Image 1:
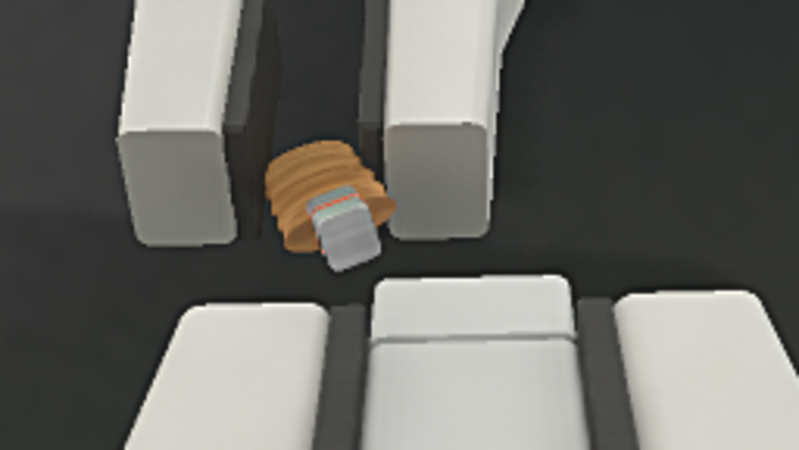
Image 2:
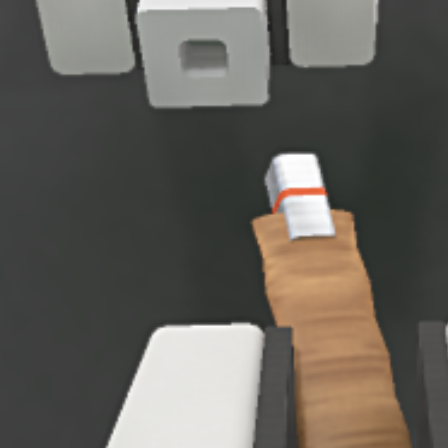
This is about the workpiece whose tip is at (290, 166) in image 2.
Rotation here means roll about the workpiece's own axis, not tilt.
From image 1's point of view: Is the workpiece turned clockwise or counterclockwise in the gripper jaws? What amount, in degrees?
Counterclockwise, 17.1°
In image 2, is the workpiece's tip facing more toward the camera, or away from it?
Away
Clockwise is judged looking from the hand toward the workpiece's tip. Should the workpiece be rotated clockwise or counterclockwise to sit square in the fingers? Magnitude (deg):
Counterclockwise, 17.1°
